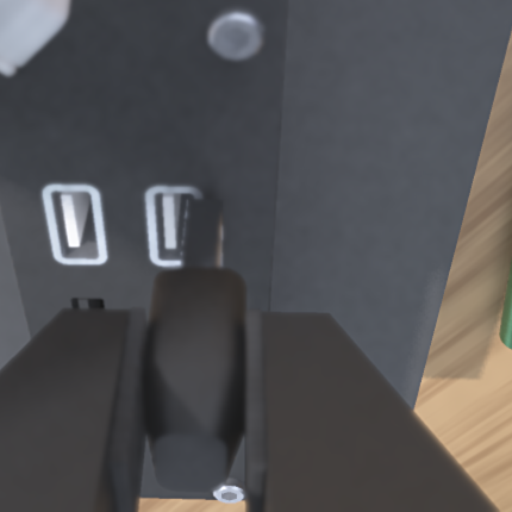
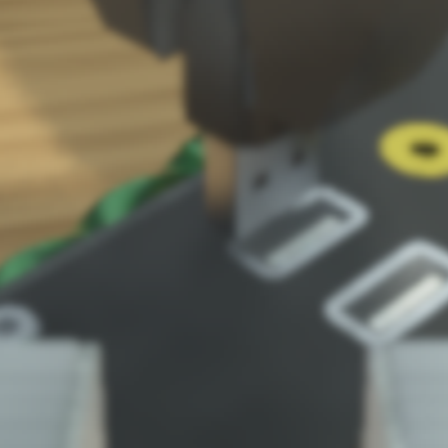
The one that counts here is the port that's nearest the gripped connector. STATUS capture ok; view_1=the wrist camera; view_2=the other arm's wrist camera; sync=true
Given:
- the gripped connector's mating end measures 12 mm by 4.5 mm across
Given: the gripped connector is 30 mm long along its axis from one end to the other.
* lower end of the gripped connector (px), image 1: [205, 231]
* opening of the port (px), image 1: [175, 227]
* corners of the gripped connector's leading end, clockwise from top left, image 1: [186, 197], [222, 198], [222, 264], [189, 263]
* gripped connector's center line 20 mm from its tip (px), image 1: [196, 369]
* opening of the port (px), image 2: [297, 231]
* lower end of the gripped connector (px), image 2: [262, 206]
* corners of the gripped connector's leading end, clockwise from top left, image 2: [205, 222], [287, 172], [318, 190], [236, 242]
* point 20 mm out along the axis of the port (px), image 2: [302, 60]
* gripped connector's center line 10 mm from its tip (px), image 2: [263, 125]
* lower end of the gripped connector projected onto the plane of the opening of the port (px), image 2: [262, 218]
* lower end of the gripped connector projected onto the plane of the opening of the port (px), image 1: [205, 223]
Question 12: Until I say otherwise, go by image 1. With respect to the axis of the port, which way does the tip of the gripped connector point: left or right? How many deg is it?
0°
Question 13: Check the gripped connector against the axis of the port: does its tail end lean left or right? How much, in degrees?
0°
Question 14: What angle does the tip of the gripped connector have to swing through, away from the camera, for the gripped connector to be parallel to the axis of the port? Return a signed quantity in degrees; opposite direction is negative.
-1
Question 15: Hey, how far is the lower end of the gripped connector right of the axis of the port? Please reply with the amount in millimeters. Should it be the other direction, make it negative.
3.9
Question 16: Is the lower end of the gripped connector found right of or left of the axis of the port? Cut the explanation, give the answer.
right
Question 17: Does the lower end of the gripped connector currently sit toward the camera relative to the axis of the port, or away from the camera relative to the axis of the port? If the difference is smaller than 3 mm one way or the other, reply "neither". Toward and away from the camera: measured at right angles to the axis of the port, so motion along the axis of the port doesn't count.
neither
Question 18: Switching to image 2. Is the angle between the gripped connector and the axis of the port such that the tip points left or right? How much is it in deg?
0°
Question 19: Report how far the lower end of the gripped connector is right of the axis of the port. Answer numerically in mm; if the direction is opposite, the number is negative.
-3.6
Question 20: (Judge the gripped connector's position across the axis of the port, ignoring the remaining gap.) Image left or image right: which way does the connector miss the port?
Image left
